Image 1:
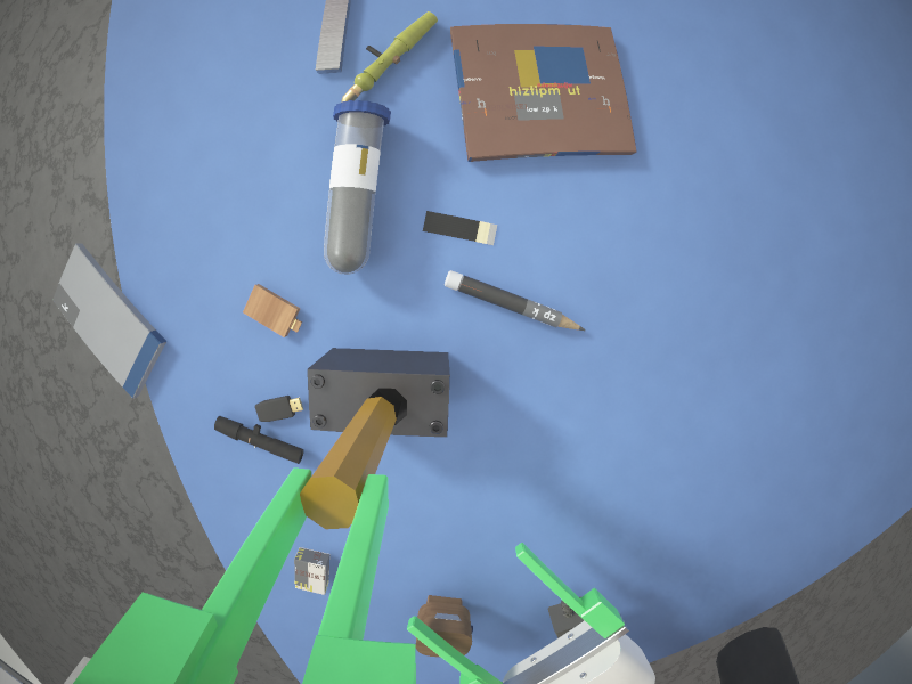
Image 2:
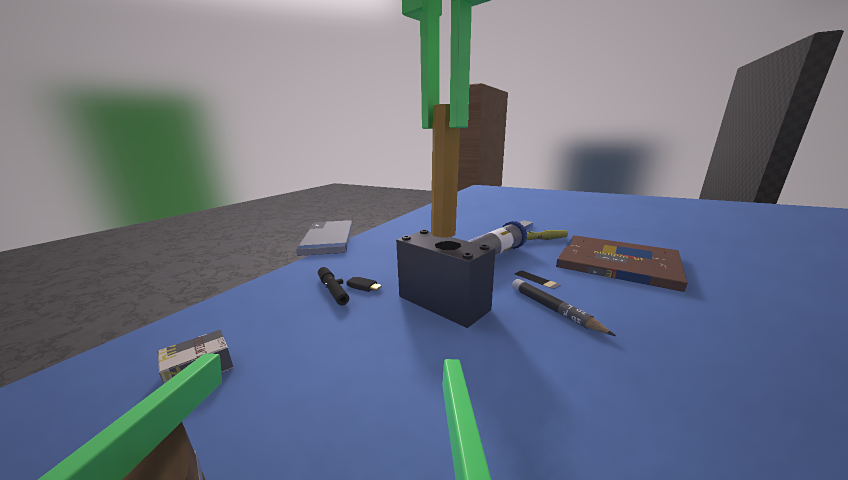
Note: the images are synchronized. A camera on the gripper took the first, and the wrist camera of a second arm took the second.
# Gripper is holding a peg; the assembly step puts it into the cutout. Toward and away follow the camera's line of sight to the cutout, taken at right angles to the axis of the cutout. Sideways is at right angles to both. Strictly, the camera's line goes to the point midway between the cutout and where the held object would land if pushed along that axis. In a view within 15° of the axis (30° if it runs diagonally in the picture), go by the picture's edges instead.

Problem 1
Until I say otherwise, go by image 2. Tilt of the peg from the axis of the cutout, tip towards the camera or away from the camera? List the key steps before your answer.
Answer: If it were straight, the peg would be seen about 72° from end-on
It's seen about 76° from end-on
Its rear end leans 76 - 72 = 4° away from the camera, so its tip points towards the camera
=> towards
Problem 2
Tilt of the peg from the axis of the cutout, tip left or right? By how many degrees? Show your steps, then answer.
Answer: Tip at (443, 234)
50 mm back along its center line: (445, 161)
If it were straight, that would be at (443, 161)
The difference has a component of 2.0 px right
At about 1.52 px/mm, that's 2.0 / 1.52 = 1.3 mm
Its rear end leans asin(1.3 / 50) = 1° that way, so its tip points left
=> left, 1 degree
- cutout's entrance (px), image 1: (387, 406)
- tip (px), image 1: (377, 414)
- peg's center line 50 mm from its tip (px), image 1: (354, 457)
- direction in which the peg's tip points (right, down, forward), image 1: [-0.02, -0.13, 0.99]
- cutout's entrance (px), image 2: (448, 245)
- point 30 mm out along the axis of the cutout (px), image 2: (448, 203)
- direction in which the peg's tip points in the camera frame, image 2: [-0.01, 0.95, 0.31]
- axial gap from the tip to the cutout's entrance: 7.8 mm
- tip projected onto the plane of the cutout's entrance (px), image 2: (443, 244)
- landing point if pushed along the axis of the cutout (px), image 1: (379, 408)
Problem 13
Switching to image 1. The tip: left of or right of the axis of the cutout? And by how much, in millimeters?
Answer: left, 2.9 mm
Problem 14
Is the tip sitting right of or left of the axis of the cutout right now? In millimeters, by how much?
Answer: left, 2.9 mm
